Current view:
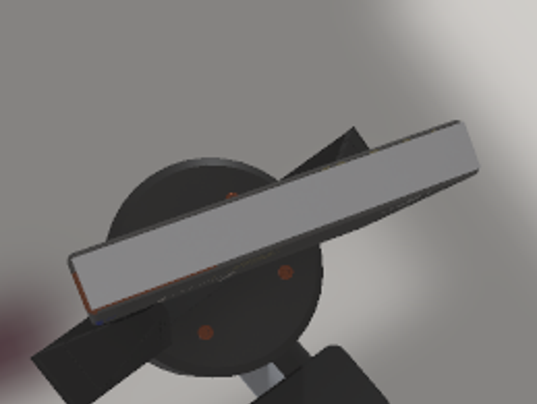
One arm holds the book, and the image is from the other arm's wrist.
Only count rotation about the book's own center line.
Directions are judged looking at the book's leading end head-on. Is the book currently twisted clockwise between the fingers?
Yes
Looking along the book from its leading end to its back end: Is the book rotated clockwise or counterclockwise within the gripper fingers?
Clockwise
